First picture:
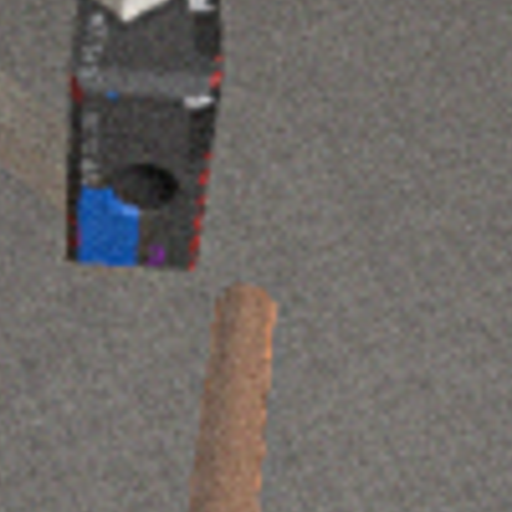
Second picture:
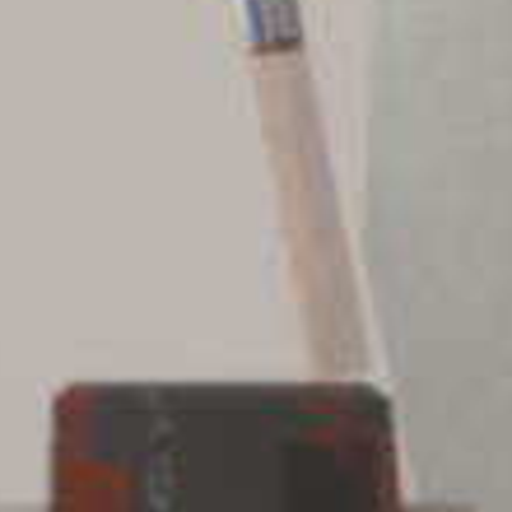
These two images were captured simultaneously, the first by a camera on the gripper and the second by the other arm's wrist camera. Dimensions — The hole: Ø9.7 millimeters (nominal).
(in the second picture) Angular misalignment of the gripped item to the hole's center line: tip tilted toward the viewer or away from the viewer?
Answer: away
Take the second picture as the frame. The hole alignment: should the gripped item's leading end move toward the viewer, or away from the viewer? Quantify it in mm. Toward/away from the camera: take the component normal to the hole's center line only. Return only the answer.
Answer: 20.1 mm toward
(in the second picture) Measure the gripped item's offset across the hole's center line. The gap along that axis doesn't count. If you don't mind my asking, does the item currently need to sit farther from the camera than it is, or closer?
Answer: closer
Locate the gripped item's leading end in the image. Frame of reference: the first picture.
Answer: [245, 303]
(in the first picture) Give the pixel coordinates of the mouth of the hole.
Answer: [142, 190]
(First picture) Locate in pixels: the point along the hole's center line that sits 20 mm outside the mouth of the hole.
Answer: [137, 294]
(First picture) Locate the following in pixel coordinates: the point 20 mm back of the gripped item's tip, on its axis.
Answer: [235, 396]
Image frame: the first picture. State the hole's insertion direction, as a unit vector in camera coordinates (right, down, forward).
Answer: [0.06, -0.72, 0.70]
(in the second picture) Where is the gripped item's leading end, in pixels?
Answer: [342, 376]
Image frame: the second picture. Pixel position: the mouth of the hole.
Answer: [218, 391]
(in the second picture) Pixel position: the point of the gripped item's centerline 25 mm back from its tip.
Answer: [307, 204]
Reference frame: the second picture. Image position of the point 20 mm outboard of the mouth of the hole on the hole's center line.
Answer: [212, 237]
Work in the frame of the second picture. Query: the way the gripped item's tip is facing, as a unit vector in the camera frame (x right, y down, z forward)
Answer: [0.14, 0.94, -0.31]
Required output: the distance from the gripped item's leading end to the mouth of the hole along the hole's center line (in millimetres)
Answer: 4.0
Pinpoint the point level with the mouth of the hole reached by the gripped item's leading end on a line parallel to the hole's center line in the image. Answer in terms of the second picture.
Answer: [344, 405]
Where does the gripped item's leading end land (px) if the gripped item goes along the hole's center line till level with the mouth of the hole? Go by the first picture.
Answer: [244, 284]
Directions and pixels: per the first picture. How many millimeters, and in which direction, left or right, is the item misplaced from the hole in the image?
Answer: 15.7 mm, right
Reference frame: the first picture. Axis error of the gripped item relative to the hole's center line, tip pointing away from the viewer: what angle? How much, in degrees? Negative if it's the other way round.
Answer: 9
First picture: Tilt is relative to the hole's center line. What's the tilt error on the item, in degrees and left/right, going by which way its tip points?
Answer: 6° right
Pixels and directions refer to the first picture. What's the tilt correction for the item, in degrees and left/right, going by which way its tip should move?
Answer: 6° left
